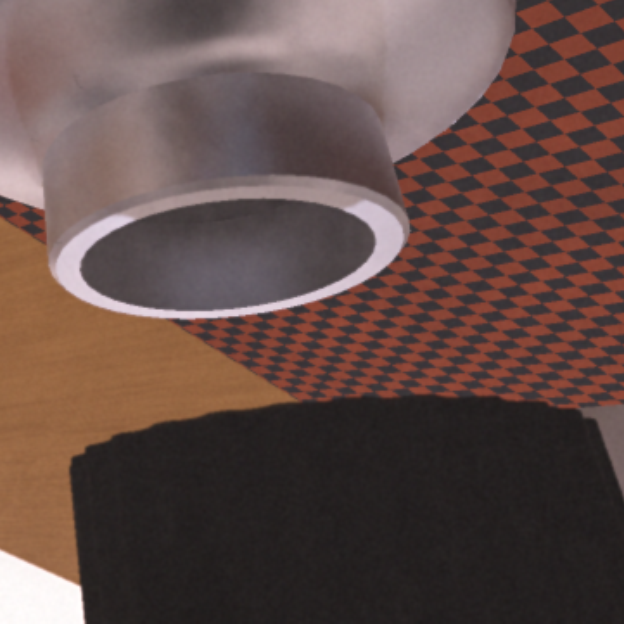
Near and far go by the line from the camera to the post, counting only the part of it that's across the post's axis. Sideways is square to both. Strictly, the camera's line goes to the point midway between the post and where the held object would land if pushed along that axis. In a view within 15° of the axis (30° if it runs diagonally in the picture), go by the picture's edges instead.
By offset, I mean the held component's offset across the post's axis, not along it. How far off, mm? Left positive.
-5.1 mm
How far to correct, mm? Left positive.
5.1 mm
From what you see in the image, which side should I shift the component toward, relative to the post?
The left
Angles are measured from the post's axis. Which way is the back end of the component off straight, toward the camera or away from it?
Away from the camera, by 2.0°.
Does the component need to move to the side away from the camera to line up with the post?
Yes
